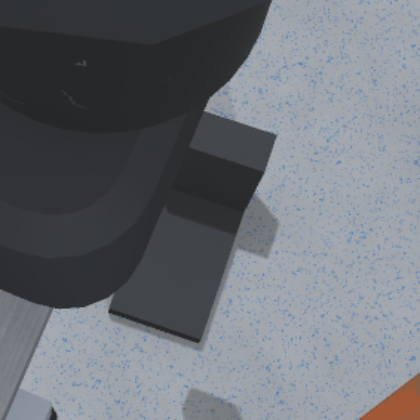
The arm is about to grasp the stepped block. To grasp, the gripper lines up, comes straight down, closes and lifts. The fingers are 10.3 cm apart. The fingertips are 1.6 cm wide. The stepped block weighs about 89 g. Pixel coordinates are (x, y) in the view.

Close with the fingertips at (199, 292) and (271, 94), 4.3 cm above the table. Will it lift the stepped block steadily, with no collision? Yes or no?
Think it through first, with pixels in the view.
Way in: clear.
The fingers overlap it by 2.6 cm from their tips.
Width at the pads: 1.8 cm
Once gripped, the pads press on it head-on.
Weight: about 89 g
Center of mass: (196, 204), 2.3 cm horizontally from the middle of where it's gripped
The pads can hold that.
Answer: Yes
